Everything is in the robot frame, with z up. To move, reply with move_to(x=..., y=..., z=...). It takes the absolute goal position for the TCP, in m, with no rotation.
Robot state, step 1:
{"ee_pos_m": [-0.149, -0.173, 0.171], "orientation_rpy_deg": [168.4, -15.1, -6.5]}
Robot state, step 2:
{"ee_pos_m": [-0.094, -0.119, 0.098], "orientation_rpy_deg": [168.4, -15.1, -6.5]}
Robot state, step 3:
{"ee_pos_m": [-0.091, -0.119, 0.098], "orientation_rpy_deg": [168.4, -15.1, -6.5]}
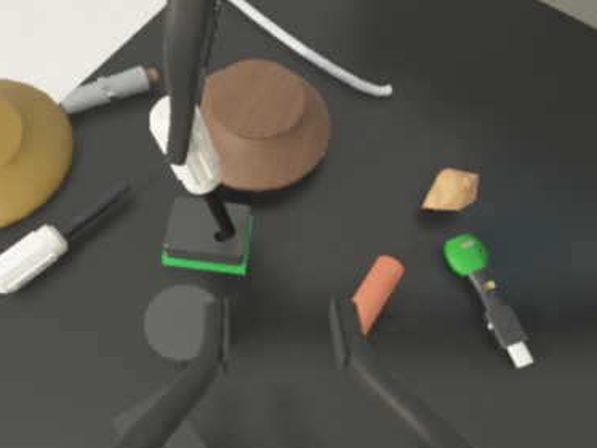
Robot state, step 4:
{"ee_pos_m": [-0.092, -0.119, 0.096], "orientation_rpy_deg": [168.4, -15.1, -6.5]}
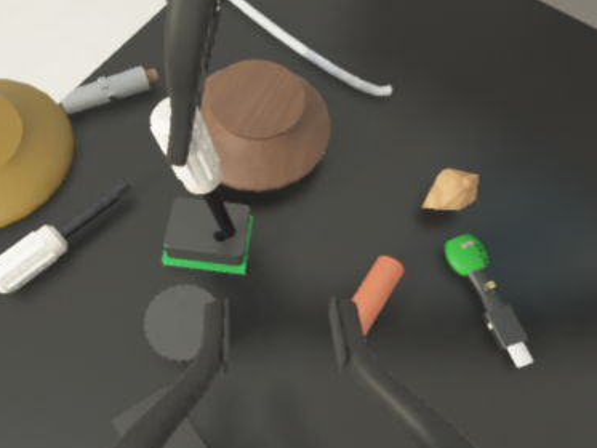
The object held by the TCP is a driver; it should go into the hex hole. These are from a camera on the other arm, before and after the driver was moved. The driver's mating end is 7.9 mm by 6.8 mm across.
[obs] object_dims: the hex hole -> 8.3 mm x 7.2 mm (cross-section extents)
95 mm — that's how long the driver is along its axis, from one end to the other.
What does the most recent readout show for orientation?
[168.4, -15.1, -6.5]
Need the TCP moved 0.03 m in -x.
move_to(x=-0.122, y=-0.119, z=0.096)
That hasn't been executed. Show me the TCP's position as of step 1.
[-0.149, -0.173, 0.171]
